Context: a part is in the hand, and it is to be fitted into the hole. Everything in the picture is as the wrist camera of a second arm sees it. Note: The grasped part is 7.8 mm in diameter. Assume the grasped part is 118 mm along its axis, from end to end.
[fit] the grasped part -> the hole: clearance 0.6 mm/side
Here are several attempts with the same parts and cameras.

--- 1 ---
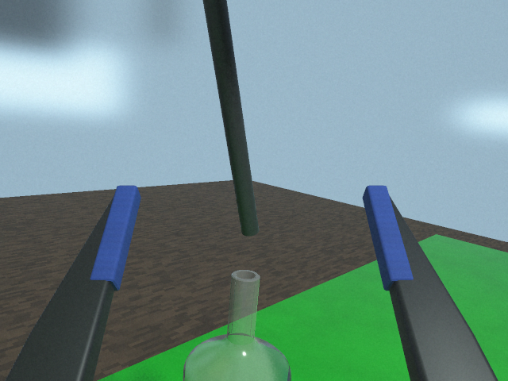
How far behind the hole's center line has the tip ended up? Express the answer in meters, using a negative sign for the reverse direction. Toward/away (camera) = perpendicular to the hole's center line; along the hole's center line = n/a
0.0001
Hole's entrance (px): [245, 275]
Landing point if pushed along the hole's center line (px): [246, 275]
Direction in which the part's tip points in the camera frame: [0.13, 0.87, 0.47]

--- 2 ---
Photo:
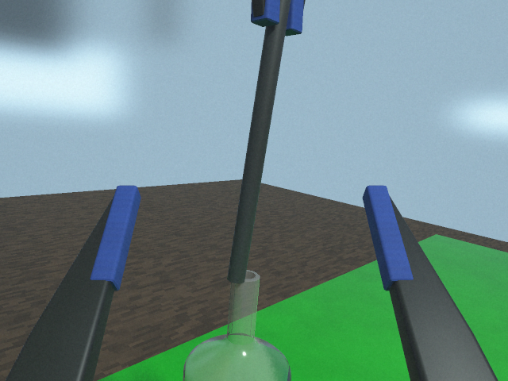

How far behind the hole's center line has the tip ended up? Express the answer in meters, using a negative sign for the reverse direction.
-0.0068
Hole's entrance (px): [245, 275]
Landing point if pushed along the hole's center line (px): [235, 280]
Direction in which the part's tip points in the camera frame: [-0.15, 0.97, 0.20]

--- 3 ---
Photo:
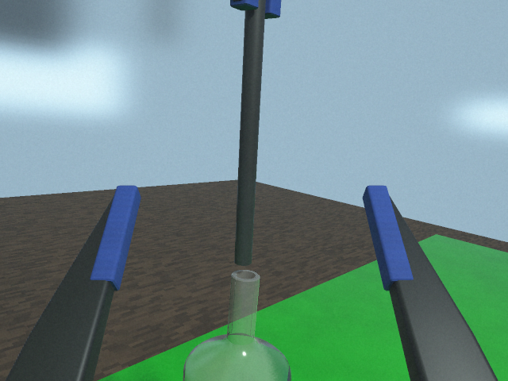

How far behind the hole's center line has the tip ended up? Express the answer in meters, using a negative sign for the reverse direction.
-0.0001
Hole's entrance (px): [245, 275]
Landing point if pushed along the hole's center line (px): [241, 274]
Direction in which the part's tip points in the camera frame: [-0.05, 0.97, 0.23]

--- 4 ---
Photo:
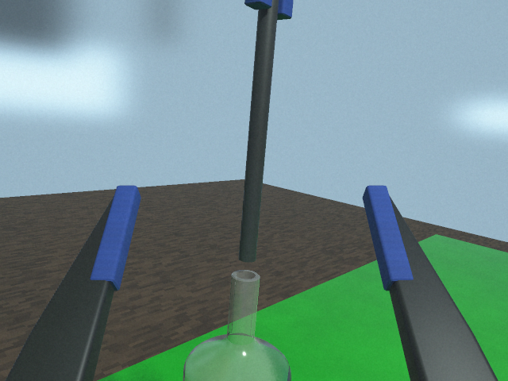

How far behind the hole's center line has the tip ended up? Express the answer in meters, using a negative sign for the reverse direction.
0.0000
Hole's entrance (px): [245, 275]
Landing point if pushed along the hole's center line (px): [245, 275]
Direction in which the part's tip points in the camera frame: [-0.08, 0.98, 0.19]

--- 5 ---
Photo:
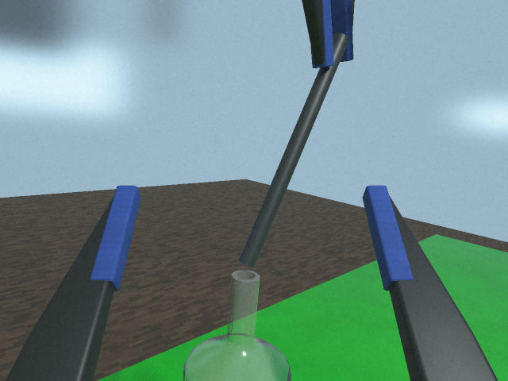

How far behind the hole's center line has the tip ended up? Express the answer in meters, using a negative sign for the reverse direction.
0.0048
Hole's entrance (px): [245, 275]
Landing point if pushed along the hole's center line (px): [245, 270]
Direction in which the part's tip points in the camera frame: [-0.39, 0.92, -0.08]

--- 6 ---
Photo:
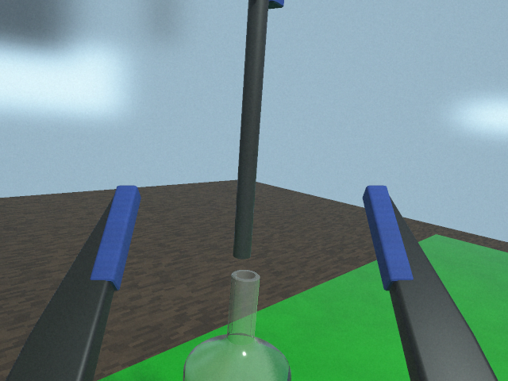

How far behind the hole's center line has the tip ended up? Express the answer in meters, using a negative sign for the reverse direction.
-0.0035
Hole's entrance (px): [245, 275]
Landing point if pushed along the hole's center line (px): [240, 277]
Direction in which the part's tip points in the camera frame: [-0.07, 0.98, 0.21]
